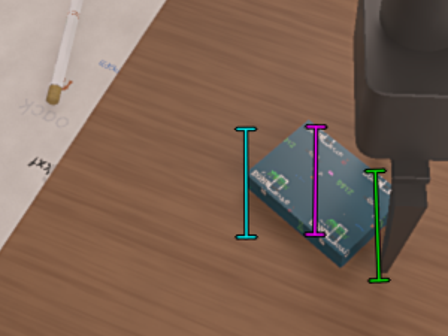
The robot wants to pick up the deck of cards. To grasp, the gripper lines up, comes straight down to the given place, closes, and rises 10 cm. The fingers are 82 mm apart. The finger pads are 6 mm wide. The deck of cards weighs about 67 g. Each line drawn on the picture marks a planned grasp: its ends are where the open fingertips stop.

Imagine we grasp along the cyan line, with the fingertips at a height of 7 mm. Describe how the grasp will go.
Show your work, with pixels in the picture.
Open fingertips: (245, 129) and (246, 237)
Way in: clear.
The fingers overlap it by 9 mm from their tips.
They meet a corner or a slope.
That's too steep for friction to hold.
Answer: It slips out as the fingers close.
